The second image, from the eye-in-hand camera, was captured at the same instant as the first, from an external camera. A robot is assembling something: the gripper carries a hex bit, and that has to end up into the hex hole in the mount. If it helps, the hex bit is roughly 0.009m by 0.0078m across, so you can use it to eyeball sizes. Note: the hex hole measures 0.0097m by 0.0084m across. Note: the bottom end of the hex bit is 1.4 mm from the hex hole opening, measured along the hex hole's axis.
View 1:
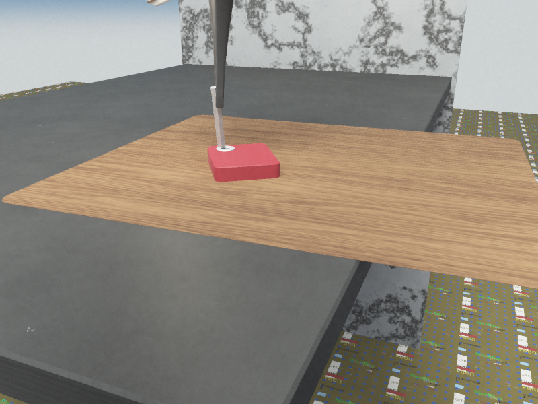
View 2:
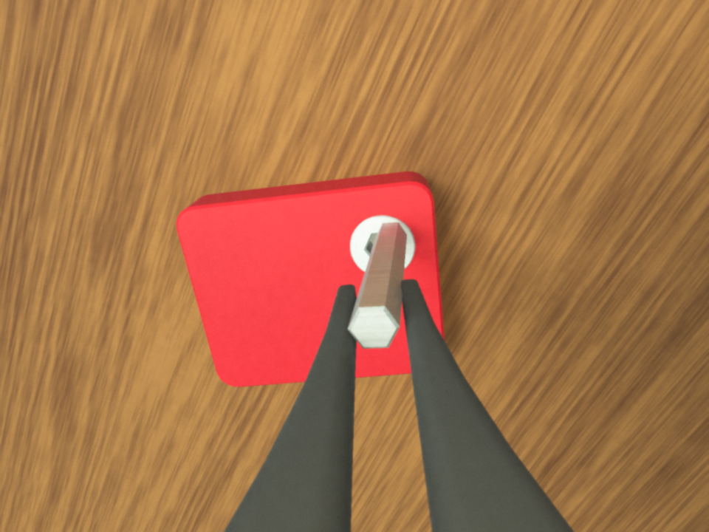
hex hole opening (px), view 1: (225, 148)
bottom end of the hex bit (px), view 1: (221, 146)
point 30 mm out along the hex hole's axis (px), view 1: (224, 119)
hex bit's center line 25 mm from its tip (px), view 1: (218, 123)
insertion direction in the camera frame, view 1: [0.00, 0.93, 0.37]
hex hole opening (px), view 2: (382, 247)
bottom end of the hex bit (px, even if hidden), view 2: (391, 235)
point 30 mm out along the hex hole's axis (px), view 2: (381, 291)
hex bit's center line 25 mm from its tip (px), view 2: (386, 262)
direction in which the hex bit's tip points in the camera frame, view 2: [0.11, -0.32, 0.94]
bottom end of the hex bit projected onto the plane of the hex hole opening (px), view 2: (391, 233)
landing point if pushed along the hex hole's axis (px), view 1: (221, 147)
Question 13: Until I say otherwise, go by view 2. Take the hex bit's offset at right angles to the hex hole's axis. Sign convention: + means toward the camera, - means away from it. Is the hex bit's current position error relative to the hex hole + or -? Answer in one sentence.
The error is +.
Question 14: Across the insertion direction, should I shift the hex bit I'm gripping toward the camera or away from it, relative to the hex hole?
I should shift it away from the camera.
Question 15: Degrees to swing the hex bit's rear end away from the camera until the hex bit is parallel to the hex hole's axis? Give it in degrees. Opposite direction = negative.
4
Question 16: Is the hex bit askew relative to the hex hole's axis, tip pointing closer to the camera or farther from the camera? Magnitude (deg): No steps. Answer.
4 degrees farther
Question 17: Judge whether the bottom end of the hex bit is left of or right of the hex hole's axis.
right
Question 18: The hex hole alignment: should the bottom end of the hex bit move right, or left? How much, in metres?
0.0025 m left
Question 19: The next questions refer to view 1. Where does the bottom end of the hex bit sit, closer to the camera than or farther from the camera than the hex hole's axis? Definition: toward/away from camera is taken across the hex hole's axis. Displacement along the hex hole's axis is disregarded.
farther
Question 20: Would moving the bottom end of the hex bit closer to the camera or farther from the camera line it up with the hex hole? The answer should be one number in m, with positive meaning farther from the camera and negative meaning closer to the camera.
-0.0025
